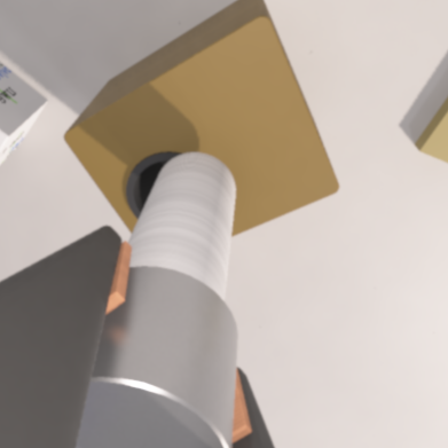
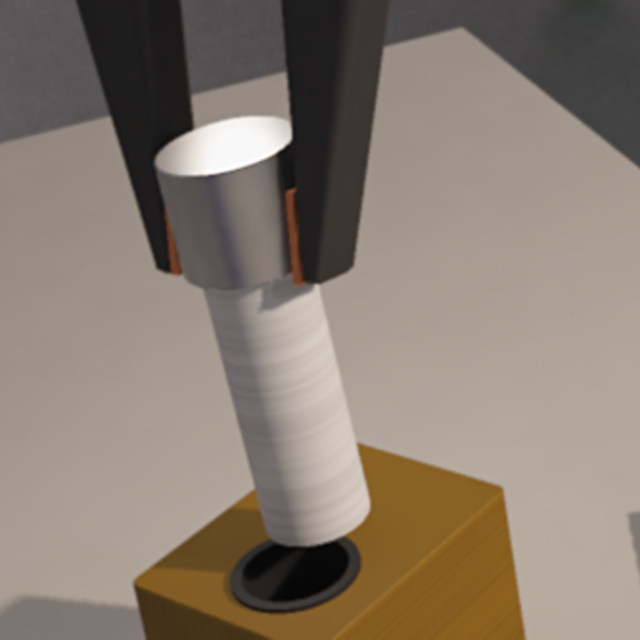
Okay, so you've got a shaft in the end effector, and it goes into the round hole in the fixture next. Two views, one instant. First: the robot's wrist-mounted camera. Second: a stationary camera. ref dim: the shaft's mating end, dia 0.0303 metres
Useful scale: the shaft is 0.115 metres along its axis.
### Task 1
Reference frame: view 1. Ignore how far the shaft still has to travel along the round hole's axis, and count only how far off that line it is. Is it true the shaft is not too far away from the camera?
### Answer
Yes

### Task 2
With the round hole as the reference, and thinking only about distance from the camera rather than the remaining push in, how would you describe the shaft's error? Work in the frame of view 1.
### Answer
Closer to the camera than the target

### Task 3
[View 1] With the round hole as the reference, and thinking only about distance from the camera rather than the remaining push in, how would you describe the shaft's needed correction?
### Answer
Further from the camera

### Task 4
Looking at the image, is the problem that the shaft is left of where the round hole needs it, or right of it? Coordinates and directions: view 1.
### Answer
It's right of it.

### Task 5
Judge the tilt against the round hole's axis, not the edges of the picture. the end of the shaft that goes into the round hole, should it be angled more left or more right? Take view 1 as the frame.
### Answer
left

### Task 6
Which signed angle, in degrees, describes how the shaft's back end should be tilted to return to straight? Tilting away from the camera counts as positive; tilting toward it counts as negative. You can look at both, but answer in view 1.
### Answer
+2°

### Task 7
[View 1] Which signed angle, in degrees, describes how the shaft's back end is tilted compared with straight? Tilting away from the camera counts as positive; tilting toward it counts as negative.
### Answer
-2°

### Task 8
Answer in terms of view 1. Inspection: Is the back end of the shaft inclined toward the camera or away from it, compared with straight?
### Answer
The back end is inclined 2° toward the camera.
